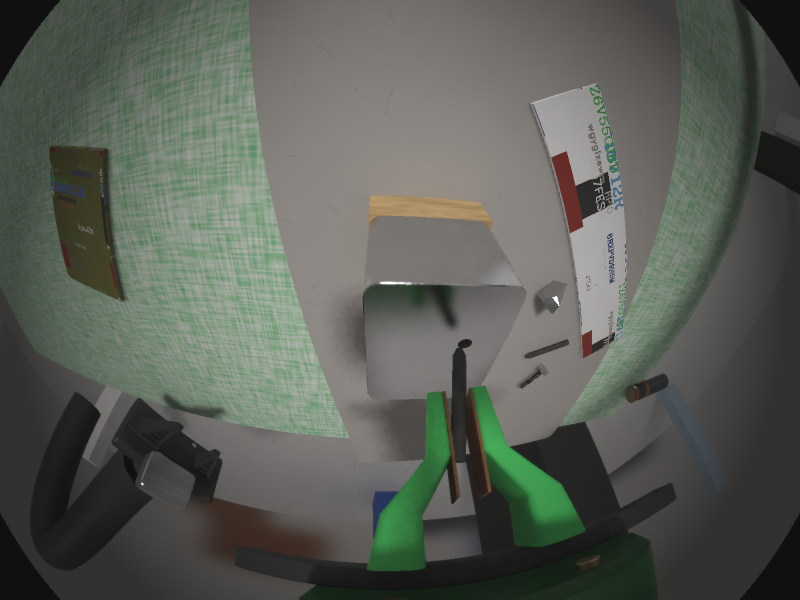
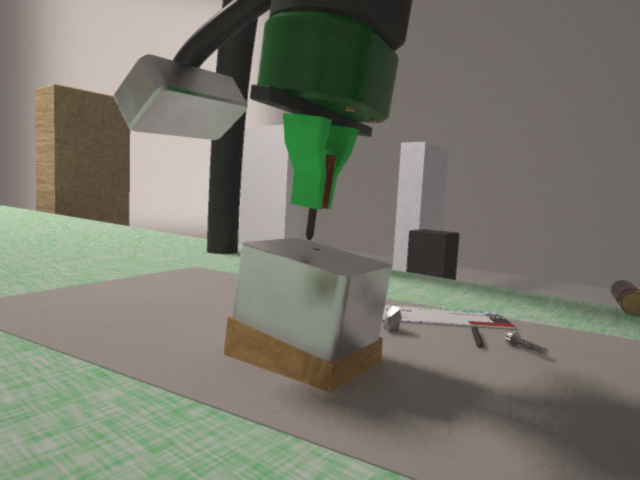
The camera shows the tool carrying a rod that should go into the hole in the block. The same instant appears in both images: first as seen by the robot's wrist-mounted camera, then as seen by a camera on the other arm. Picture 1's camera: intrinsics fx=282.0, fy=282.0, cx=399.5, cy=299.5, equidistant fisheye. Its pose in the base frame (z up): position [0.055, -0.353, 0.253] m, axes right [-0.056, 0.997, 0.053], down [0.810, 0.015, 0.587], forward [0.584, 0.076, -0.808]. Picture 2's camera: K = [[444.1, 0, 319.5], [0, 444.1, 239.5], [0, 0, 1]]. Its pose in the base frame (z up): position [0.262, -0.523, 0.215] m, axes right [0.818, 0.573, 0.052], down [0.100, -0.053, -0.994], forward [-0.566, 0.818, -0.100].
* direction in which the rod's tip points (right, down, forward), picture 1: [0.11, -0.73, 0.67]
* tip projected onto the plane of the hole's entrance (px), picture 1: (456,337)
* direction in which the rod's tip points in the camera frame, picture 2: [-0.13, 0.93, 0.34]
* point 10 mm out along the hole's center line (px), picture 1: (470,367)
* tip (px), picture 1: (459,349)
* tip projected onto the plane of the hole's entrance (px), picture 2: (307,248)
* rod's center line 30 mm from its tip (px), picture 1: (458,439)

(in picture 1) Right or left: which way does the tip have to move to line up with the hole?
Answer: right

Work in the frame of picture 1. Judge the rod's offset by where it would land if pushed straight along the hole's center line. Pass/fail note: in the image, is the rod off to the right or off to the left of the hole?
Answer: Off to the left
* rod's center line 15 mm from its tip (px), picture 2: (312,213)
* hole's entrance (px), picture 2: (316,249)
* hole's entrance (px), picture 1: (464,343)
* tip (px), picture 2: (309,239)

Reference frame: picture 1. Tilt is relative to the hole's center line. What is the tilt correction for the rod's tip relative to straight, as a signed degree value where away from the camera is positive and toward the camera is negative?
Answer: +2°

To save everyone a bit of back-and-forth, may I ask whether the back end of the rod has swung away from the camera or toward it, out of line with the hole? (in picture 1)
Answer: Away
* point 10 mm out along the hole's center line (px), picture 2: (319,231)

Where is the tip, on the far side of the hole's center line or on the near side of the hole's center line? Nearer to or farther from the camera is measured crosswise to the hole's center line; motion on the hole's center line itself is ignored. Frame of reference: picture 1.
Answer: near side

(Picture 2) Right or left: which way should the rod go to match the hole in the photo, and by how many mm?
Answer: Right, 5 mm

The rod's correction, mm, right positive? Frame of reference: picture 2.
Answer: 5 mm

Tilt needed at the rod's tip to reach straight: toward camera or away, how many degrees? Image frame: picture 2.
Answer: Toward, 10°

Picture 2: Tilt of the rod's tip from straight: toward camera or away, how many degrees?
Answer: Away, 10°
